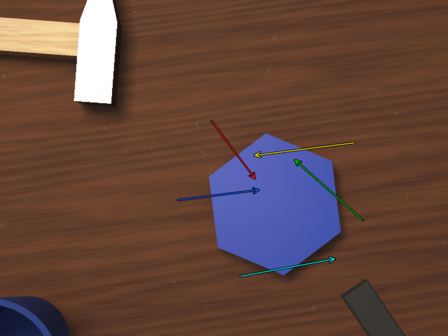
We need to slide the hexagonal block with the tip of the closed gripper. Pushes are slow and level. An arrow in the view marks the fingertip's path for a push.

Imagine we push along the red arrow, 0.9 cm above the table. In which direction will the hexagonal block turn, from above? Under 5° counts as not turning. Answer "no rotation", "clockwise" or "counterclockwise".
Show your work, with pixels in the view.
The push goes from (211, 121) to (254, 178).
In the view, it goes mostly down.
The center of mass is at (274, 203).
The push's line passes through the center of mass.
Pushing down, through the center of mass, slides it with almost no turn.
Answer: no rotation
